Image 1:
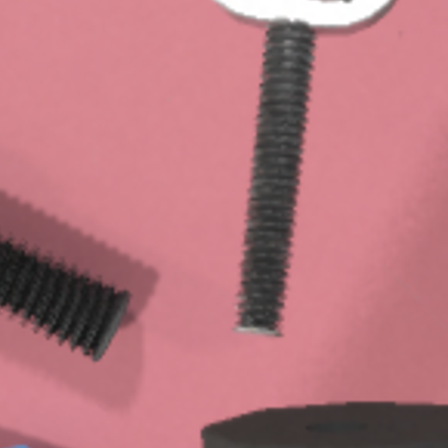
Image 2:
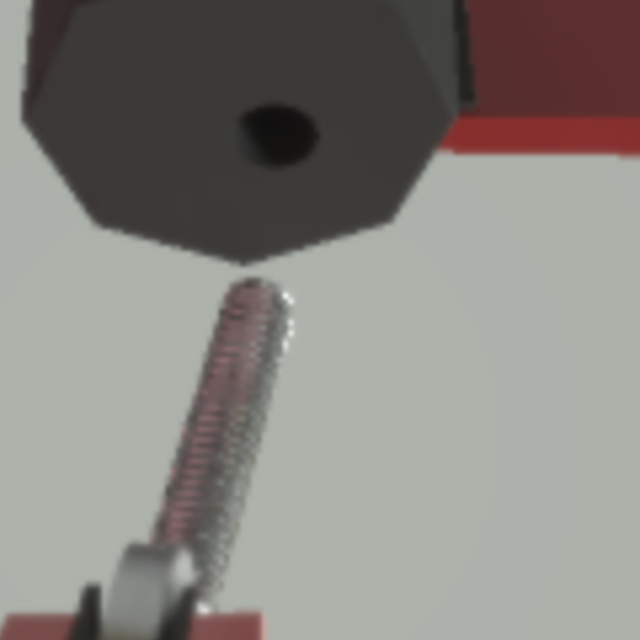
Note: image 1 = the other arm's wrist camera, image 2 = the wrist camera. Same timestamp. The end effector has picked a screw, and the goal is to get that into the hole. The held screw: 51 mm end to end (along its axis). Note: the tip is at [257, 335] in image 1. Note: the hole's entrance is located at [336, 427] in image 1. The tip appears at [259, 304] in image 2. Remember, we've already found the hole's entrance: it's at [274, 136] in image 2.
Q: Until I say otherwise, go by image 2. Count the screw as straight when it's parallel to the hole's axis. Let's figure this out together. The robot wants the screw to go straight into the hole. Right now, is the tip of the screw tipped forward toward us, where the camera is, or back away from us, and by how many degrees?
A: Back away from us, 7.6 degrees.

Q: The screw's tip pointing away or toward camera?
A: away

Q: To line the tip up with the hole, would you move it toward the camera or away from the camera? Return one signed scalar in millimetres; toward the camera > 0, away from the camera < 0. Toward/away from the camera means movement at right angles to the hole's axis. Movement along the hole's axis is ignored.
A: 8.6

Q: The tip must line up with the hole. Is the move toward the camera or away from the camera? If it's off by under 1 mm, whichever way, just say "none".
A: Toward

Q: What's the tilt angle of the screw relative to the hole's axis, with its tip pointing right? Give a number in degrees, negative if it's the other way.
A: 10.1

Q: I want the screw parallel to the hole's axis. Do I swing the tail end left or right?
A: Right

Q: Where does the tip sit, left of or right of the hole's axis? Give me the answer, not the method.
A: Left
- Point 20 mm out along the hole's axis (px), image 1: [330, 245]
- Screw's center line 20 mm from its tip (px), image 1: [277, 155]
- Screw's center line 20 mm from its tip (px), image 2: [210, 476]
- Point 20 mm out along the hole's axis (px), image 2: [274, 324]
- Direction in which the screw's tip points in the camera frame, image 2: [0.19, -0.68, 0.71]
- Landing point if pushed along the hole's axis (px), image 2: [260, 211]
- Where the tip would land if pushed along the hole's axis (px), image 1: [261, 426]

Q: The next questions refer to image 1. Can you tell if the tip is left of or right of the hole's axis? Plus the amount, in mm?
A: Left, 8.4 mm

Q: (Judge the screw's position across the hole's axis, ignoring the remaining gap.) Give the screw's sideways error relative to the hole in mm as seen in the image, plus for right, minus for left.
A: -8.4 mm
